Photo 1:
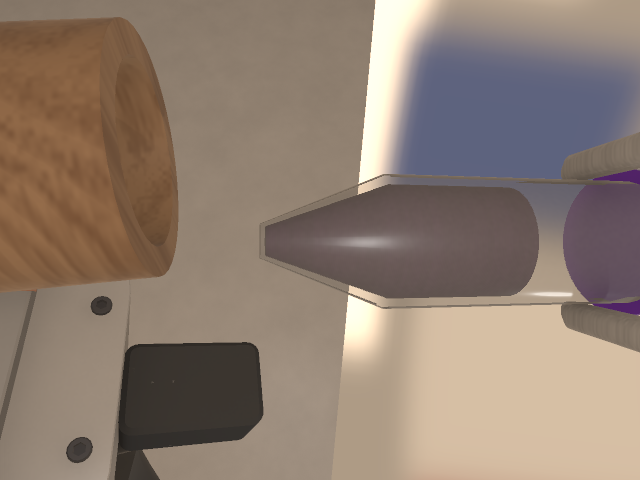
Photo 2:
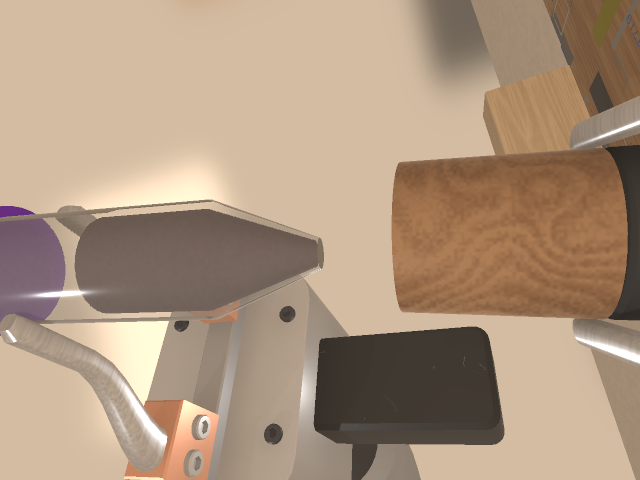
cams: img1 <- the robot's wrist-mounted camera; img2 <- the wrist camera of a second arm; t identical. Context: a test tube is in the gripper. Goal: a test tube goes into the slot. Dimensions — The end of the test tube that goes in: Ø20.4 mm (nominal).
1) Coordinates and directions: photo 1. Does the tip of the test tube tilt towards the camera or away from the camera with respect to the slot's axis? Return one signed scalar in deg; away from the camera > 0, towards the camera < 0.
-3
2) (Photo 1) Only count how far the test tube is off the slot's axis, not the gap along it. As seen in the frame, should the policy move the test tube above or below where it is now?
Above
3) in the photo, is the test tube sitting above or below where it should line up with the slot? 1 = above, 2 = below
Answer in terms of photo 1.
2
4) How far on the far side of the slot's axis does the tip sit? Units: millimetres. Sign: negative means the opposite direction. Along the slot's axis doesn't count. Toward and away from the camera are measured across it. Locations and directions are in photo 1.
10.9
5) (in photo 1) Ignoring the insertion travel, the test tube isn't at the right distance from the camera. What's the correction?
Bring it closer to the camera.
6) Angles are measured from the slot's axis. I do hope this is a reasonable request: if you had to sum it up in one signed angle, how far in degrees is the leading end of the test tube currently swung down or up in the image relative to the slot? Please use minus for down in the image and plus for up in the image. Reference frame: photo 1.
+6°
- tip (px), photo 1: (259, 241)
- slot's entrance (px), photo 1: (149, 154)
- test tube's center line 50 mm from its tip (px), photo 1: (565, 241)
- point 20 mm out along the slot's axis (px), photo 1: (321, 142)
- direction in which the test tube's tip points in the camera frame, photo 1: [-0.98, 0.00, -0.17]
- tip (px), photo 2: (320, 253)
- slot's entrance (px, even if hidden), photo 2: (403, 237)
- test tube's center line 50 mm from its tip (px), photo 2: (57, 267)
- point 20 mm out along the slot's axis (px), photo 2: (304, 238)
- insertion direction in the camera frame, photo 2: [0.95, -0.02, -0.31]
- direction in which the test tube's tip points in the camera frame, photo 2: [0.98, -0.06, -0.21]
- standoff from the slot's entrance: 11.2 mm
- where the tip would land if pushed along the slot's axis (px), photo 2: (389, 252)
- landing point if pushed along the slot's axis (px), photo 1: (180, 248)
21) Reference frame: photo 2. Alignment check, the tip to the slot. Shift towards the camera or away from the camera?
away
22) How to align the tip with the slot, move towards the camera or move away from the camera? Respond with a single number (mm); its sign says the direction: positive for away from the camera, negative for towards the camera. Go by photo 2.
16.1
